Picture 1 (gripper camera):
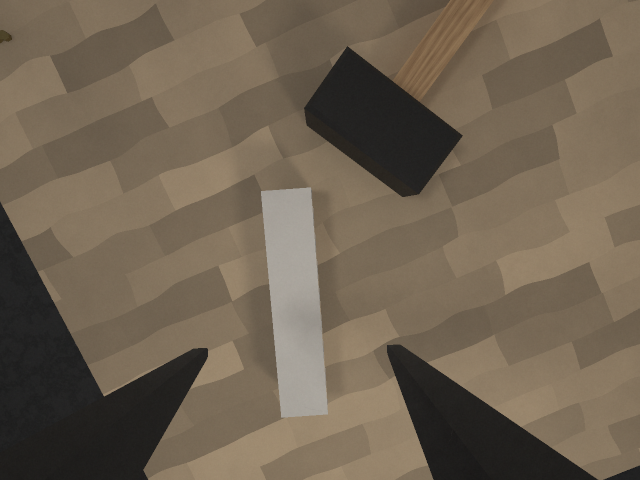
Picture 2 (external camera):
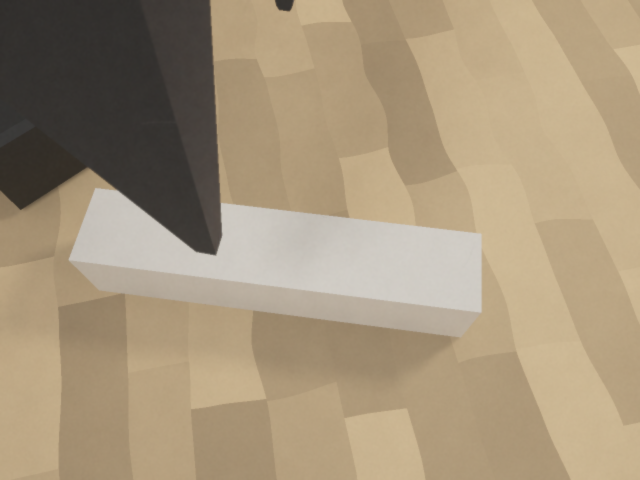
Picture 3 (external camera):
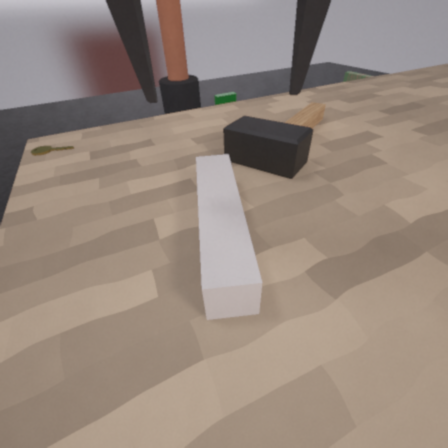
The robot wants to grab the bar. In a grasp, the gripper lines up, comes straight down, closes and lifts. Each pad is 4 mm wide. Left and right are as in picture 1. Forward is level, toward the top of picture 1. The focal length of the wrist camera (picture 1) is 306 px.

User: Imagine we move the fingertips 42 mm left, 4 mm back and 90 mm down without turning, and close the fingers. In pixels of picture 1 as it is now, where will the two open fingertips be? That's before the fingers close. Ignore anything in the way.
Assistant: (194, 299) and (300, 297)

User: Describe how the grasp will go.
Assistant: A finger hits the bar on the way in.
